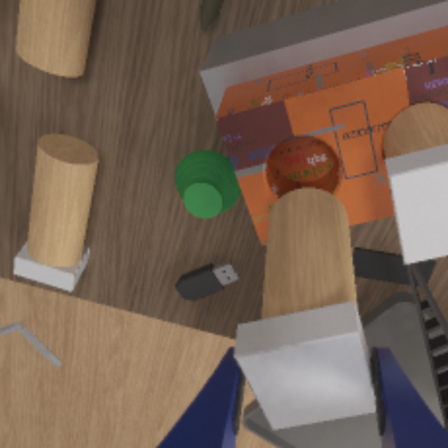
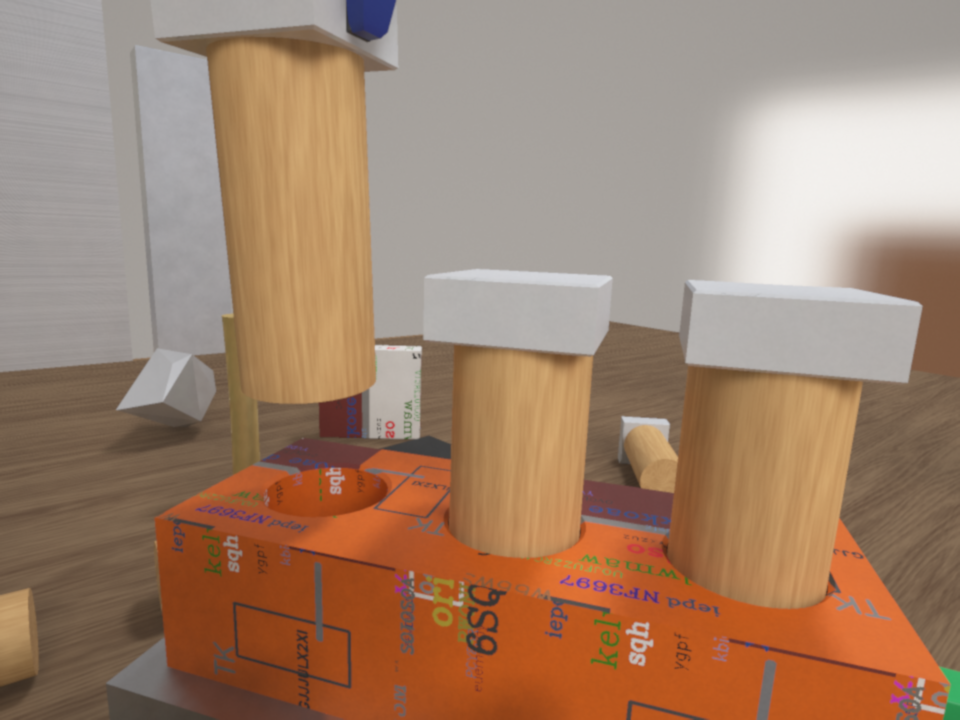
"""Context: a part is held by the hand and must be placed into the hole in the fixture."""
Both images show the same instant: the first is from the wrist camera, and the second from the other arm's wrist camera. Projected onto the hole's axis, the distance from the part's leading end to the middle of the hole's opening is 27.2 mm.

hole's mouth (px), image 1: [302, 173]
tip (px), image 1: [308, 224]
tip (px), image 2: [310, 382]
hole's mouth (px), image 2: [327, 487]
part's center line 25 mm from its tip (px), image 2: [302, 265]
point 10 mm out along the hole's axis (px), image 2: [326, 447]
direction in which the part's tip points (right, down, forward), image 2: [-0.01, 0.96, 0.26]
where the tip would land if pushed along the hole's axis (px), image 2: [313, 498]
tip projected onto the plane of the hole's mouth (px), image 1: [308, 189]

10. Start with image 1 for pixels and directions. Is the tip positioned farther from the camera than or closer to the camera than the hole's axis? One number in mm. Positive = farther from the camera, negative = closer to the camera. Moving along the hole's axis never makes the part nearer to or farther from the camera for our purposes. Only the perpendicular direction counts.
6.2

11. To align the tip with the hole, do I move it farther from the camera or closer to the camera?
closer

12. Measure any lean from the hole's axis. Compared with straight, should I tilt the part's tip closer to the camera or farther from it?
Farther from the camera.

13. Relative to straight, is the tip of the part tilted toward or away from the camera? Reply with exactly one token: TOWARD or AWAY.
TOWARD
